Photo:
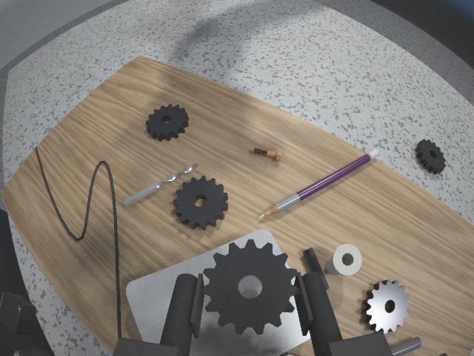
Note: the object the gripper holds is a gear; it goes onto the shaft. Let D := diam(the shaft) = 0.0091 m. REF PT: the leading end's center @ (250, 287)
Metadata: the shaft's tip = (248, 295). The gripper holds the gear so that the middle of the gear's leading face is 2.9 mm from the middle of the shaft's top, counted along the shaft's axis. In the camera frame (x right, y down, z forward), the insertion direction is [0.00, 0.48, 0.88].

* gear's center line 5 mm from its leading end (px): (250, 287)
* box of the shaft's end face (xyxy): [241, 289, 255, 302]
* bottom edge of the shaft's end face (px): (248, 302)
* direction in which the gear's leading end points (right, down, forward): [0.04, 0.46, 0.88]
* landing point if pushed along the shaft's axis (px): (249, 288)
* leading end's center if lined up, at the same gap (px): (248, 295)
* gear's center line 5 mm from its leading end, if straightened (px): (250, 287)
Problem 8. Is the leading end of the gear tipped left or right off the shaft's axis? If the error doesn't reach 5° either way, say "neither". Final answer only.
neither
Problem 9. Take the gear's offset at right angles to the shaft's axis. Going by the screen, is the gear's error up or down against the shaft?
The error is up on the screen.
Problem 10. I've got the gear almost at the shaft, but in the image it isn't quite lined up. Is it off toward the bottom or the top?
top
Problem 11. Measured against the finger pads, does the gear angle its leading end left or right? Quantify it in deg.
right, 3°
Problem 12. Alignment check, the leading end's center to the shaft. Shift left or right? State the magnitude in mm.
left, 0.7 mm
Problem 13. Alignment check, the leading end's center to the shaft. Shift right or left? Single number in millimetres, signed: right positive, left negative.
-0.7
